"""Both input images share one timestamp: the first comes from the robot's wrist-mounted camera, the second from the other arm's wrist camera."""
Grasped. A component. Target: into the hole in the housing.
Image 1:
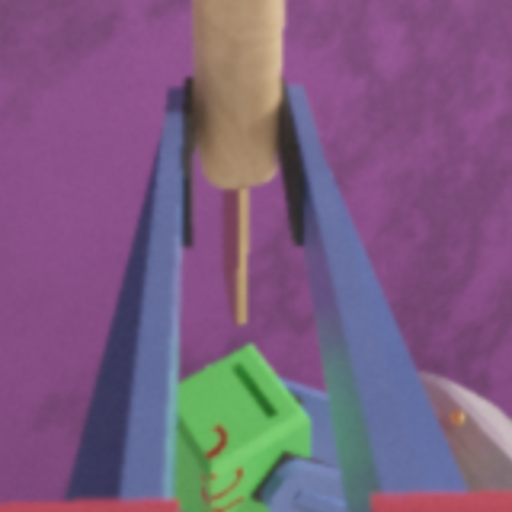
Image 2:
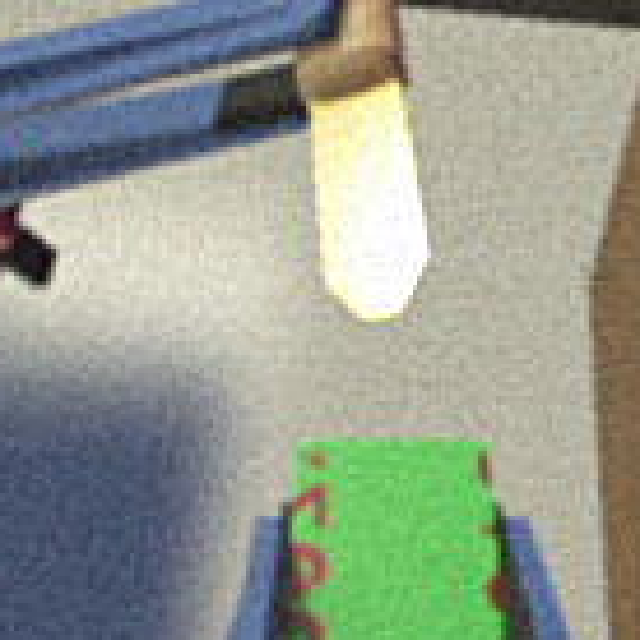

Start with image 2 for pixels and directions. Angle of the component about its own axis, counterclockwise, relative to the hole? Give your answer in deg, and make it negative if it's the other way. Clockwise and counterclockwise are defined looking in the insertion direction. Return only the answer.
-19
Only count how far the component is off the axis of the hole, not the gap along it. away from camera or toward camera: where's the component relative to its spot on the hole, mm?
away from camera, 4.8 mm
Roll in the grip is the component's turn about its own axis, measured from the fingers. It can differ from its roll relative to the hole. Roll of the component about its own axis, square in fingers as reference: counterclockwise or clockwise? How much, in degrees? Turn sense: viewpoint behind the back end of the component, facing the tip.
counterclockwise, 12°
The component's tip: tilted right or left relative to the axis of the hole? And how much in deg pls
right, 5°
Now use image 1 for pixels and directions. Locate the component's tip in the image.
(233, 317)
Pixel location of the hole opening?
(253, 389)
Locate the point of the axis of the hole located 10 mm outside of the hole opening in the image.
(252, 360)
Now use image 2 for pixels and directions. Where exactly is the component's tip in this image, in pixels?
(383, 315)
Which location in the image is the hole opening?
(389, 459)
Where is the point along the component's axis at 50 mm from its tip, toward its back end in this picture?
(353, 82)
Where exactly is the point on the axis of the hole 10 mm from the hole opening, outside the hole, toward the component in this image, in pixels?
(387, 396)
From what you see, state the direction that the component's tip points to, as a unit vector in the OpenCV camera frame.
[0.09, 0.78, -0.62]
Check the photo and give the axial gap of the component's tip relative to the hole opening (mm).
27.3 mm
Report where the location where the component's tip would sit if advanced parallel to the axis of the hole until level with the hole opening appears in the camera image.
(386, 475)
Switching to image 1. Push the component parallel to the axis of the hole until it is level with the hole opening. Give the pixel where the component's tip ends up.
(237, 400)
